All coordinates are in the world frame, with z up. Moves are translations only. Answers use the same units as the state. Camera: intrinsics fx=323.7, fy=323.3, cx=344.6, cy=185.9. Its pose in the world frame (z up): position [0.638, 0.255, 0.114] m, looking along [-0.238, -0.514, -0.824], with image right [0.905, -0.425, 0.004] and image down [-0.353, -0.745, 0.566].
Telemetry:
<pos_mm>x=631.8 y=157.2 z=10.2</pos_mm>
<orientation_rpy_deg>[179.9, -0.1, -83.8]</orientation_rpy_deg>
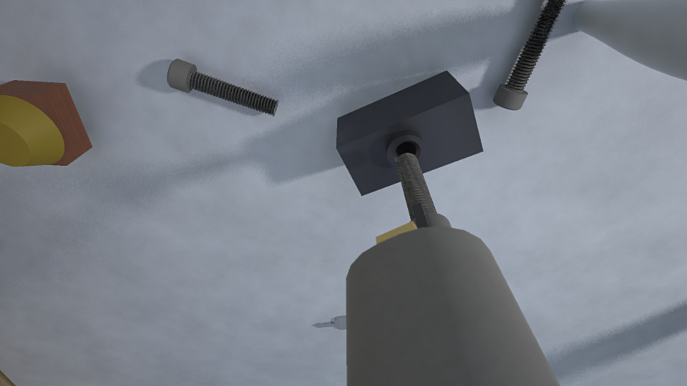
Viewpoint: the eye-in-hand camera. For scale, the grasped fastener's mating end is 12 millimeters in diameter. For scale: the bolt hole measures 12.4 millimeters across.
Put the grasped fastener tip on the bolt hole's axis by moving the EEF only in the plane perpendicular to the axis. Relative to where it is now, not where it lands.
x=1.5 y=-0.6 z=0.0

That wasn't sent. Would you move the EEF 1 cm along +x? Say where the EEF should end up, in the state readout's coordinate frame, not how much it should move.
x=641.8 y=157.2 z=10.2

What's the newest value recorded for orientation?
[179.9, -0.1, -83.8]
